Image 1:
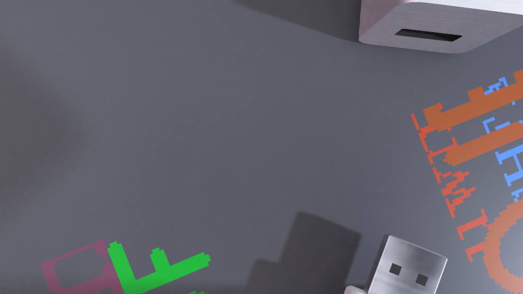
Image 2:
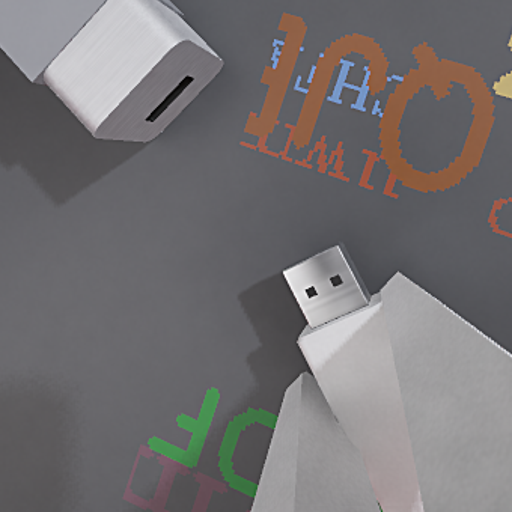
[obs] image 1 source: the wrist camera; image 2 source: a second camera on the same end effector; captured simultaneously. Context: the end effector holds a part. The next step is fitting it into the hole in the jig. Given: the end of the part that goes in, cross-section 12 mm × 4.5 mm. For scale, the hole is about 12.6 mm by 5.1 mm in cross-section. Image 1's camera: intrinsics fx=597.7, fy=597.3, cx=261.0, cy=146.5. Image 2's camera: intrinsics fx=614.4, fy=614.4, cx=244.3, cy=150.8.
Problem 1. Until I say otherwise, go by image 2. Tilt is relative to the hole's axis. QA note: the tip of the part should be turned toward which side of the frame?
Left
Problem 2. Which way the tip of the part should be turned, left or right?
It should be turned to the left.
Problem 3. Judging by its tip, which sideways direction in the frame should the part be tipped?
Left
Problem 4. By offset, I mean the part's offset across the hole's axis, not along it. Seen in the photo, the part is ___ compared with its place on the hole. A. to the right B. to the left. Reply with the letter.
B
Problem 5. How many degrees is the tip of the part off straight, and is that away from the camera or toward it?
4.1°, toward the camera
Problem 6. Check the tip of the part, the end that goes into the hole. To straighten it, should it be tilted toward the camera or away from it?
Away from it
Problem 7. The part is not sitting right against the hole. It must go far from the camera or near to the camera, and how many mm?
Far from the camera, by 2.0 mm.
